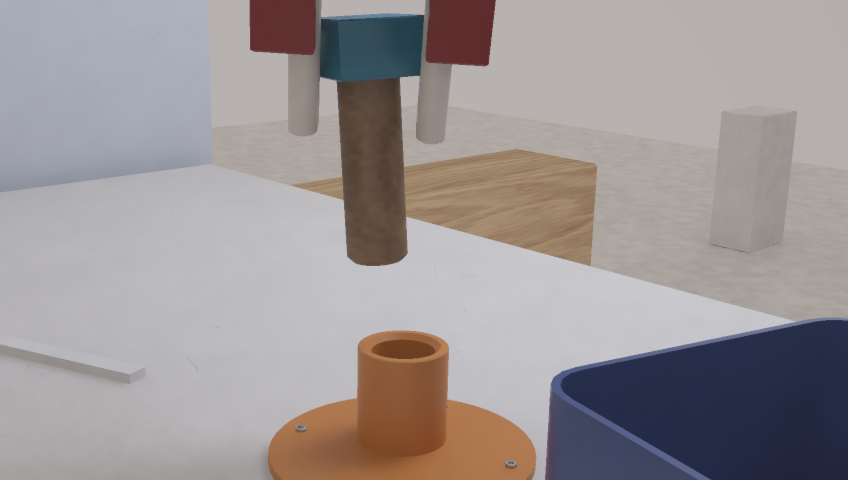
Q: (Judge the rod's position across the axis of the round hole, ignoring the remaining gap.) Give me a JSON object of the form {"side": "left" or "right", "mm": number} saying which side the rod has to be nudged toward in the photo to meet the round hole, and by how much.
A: {"side": "right", "mm": 9.6}
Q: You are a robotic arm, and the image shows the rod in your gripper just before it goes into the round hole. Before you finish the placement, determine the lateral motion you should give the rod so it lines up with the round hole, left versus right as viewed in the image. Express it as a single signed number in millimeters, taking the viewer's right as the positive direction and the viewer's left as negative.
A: +9.6 mm
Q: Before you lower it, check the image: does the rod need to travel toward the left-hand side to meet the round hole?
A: No
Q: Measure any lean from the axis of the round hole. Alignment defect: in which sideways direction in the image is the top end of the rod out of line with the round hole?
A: Left
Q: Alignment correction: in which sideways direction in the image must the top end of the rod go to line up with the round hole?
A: Right
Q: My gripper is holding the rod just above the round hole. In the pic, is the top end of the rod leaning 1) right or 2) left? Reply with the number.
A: 2
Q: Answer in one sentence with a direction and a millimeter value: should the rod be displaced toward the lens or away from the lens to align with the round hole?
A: It should be displaced 5.7 mm toward the lens.
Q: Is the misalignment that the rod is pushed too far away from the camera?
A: Yes
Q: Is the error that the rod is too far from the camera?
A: Yes
